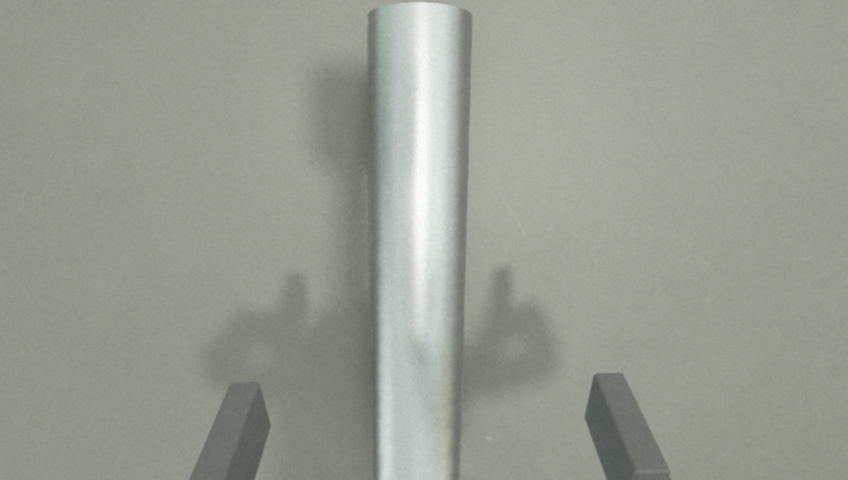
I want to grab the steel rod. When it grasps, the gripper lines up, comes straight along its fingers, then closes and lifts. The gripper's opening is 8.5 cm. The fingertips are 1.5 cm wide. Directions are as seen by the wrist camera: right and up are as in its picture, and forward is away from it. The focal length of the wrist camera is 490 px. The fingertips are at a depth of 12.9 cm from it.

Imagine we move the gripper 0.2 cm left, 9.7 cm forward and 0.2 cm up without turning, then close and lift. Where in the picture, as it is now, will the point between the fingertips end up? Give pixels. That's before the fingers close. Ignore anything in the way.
(420, 328)

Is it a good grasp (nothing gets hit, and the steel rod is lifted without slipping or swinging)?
No.
